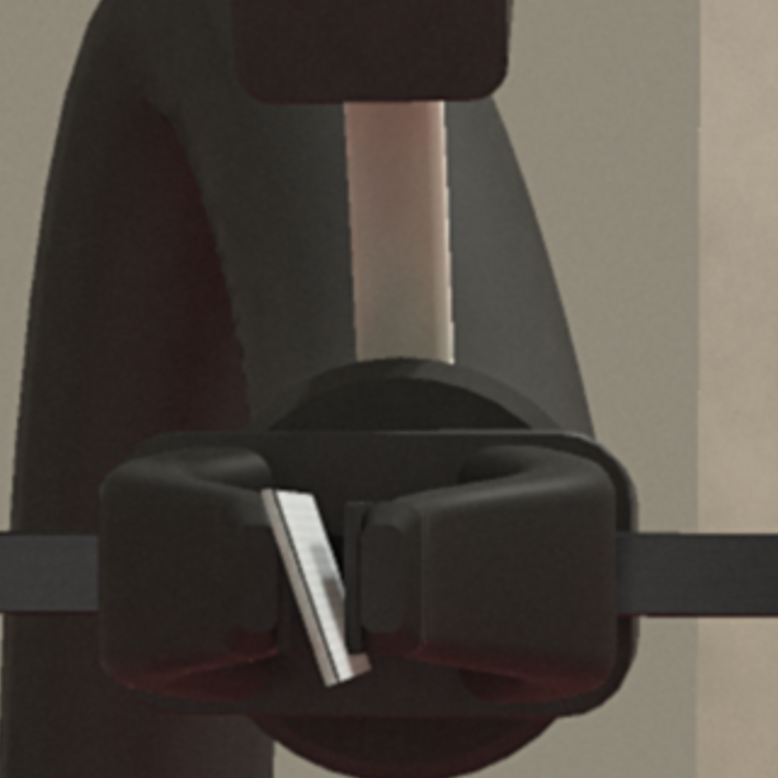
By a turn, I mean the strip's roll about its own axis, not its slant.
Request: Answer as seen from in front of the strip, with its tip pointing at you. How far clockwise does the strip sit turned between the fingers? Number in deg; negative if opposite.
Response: -19

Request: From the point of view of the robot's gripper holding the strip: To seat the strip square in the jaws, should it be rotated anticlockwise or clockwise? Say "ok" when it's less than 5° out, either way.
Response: anticlockwise
